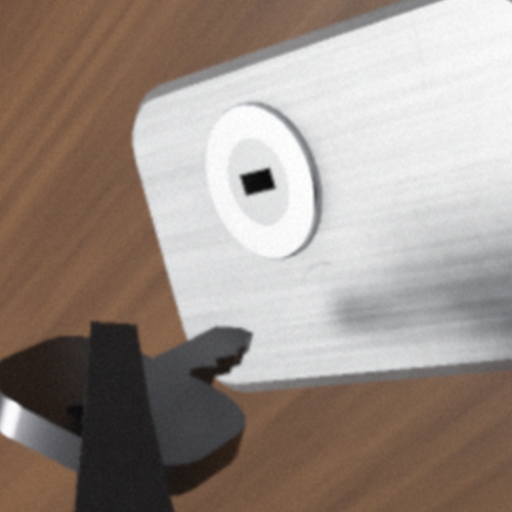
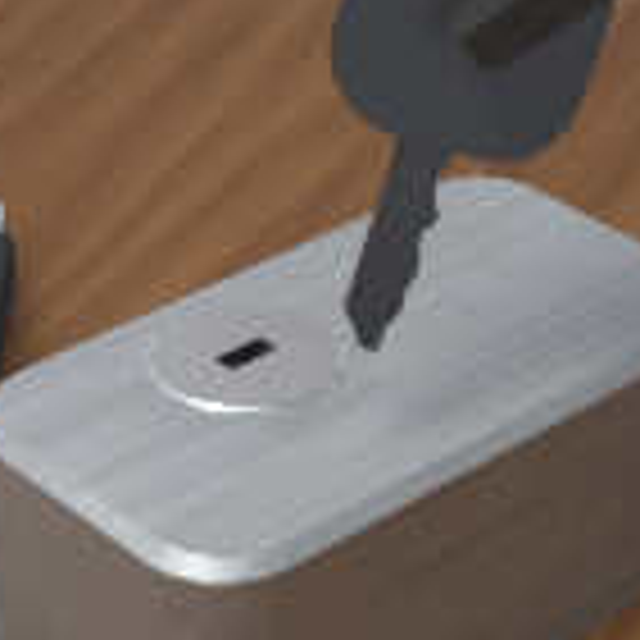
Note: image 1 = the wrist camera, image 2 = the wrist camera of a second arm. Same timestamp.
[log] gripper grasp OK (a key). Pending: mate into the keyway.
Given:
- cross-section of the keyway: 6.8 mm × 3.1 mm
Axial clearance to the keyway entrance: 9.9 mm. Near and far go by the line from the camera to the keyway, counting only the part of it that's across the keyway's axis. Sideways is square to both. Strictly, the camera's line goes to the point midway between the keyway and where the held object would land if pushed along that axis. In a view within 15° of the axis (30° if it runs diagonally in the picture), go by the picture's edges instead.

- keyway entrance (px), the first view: (257, 181)
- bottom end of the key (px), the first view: (244, 339)
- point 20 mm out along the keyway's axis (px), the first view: (145, 217)
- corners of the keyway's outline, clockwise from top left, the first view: (239, 174), (270, 166), (277, 189), (245, 196)
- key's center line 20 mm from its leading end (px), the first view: (175, 377)
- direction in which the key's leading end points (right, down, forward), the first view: [0.50, 0.01, 0.87]
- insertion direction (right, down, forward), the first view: [0.79, -0.12, 0.60]
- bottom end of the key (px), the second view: (365, 345)
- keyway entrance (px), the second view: (246, 353)
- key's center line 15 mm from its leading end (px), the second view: (410, 208)
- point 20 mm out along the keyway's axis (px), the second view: (244, 191)
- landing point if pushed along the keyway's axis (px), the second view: (363, 426)
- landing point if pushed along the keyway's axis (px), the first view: (298, 318)
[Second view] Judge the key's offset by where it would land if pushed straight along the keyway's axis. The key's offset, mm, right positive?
12.6 mm
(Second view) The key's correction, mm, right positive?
-12.6 mm
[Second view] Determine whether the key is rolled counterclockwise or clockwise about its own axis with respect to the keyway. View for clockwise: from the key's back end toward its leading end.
clockwise
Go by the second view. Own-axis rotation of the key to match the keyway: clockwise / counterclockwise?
counterclockwise
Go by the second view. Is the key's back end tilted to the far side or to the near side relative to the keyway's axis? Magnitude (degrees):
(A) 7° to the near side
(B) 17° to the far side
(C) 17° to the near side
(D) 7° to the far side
B
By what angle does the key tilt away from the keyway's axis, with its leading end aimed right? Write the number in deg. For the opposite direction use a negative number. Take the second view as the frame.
-17
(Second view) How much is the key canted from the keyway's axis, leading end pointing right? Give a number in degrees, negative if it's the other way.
-17
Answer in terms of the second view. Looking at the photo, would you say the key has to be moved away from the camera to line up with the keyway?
Yes
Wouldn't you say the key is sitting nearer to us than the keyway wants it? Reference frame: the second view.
Yes
